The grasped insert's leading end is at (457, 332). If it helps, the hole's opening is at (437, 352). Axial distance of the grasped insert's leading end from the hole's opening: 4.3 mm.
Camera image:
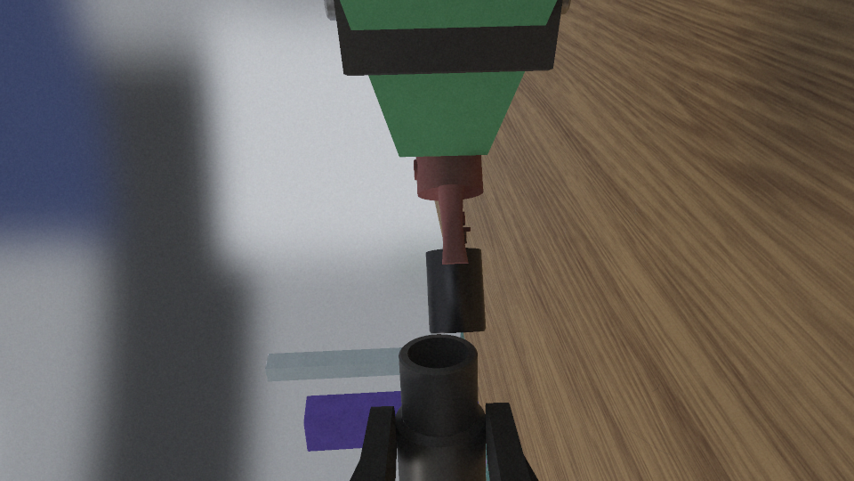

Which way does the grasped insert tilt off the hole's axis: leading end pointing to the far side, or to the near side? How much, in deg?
near side, 26.5°

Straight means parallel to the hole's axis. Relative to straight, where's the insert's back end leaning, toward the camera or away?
It's leaning away from the camera.

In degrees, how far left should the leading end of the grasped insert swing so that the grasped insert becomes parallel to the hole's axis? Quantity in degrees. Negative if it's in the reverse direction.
1.3
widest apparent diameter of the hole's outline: 61 px
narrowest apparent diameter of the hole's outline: 31 px
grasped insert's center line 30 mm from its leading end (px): (449, 182)
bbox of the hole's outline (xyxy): [407, 337, 468, 368]
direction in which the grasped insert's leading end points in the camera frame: [0.05, 0.99, -0.14]
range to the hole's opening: 11.3 cm
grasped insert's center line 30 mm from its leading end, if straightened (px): (454, 181)
